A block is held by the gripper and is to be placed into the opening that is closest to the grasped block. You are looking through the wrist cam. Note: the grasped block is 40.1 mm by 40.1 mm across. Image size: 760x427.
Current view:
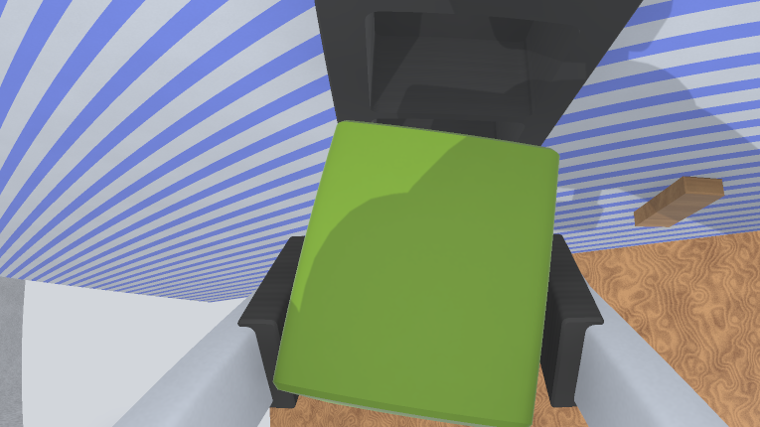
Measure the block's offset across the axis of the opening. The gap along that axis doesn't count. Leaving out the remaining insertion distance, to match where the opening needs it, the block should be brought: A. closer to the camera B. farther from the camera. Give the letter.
A
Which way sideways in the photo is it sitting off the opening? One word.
left
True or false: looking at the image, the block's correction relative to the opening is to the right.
True
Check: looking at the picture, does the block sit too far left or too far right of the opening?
Too far left
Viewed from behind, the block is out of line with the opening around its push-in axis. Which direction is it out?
Counterclockwise
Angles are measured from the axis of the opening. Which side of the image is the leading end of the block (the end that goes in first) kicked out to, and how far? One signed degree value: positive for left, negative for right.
-10°
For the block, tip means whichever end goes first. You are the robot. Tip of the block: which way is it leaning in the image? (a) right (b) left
a
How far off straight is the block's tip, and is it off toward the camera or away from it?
8°, away from the camera
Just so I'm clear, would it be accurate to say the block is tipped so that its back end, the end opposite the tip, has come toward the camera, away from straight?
Yes
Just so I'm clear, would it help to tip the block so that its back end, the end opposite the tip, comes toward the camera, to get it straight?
No
